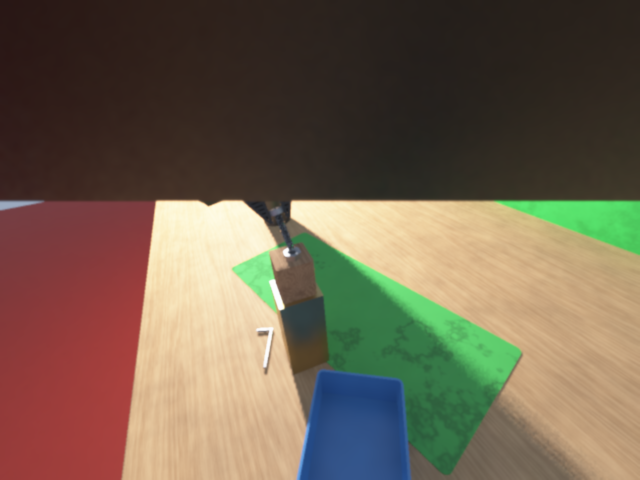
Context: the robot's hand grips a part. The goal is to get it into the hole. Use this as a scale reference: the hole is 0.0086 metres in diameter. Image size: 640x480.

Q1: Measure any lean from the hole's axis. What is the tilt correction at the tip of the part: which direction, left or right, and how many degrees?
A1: Left, 13°
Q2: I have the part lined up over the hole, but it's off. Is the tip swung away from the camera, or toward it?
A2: Toward the camera.
